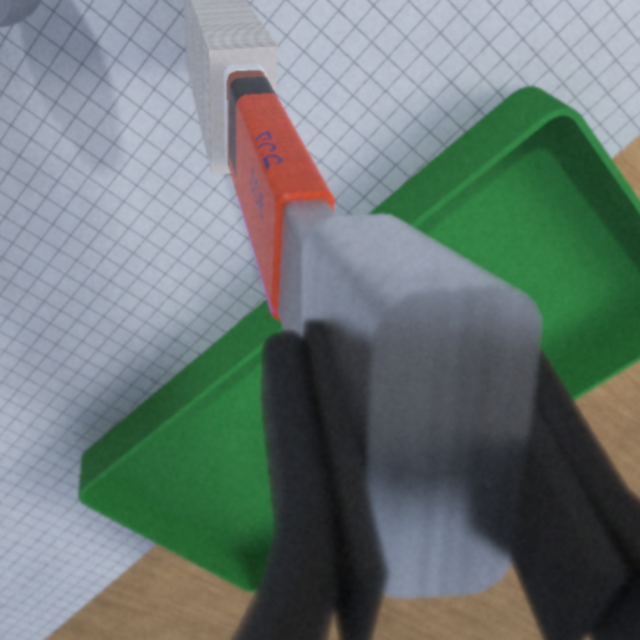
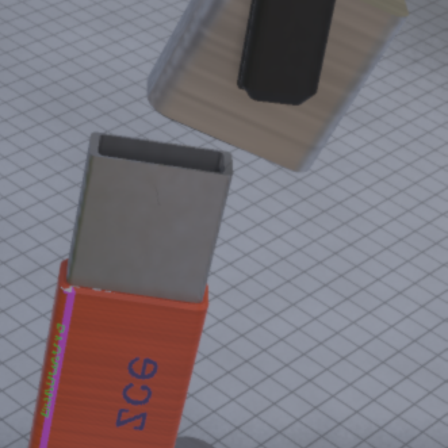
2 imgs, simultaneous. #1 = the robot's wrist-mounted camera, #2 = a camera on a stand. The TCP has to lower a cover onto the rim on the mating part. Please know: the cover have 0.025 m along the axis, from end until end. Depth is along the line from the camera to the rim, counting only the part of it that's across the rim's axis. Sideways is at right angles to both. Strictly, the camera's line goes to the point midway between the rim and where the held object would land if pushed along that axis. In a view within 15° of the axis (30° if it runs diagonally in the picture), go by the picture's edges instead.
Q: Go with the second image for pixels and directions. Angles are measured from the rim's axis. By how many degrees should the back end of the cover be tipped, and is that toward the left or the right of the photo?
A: 16°, toward the left.

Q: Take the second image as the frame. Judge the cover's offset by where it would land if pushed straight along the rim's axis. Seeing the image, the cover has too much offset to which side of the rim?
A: The right

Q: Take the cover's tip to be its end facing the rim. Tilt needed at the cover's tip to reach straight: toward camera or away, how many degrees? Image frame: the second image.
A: Away, 4°

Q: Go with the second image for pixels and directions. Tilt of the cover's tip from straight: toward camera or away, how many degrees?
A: Toward, 4°

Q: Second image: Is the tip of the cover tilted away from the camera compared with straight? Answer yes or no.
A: no

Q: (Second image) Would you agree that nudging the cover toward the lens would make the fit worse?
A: No
